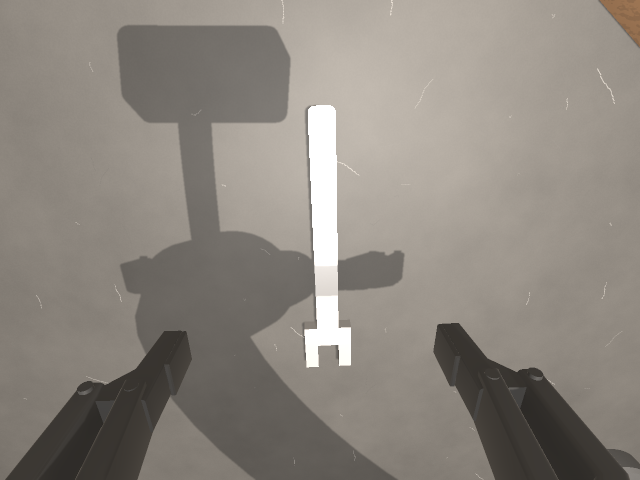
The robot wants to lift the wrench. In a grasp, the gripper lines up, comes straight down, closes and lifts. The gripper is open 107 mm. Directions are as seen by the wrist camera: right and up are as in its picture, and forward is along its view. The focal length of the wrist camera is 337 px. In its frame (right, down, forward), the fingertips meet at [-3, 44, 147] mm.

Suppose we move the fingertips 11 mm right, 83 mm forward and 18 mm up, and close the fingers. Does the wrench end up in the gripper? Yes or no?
Yes

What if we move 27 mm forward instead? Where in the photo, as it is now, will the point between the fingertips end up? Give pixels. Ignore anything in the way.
[314, 325]

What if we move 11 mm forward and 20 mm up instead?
[313, 292]

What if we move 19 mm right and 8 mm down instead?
[357, 359]

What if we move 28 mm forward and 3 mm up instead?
[313, 320]

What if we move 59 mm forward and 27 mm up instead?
[315, 267]

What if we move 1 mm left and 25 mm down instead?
[311, 399]

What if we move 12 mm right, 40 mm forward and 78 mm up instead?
[337, 179]
